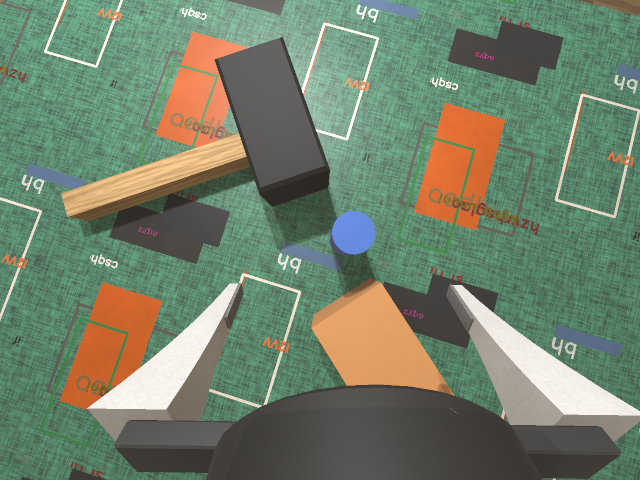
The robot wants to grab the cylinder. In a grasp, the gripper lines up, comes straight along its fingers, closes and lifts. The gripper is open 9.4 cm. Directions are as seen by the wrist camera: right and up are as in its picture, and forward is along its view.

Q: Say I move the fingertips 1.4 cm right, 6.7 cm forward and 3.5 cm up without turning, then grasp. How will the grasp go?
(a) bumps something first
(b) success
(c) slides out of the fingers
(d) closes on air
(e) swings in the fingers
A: b

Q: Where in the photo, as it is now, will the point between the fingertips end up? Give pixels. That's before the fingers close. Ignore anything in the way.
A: [355, 222]

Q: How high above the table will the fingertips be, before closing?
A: 5.6 cm
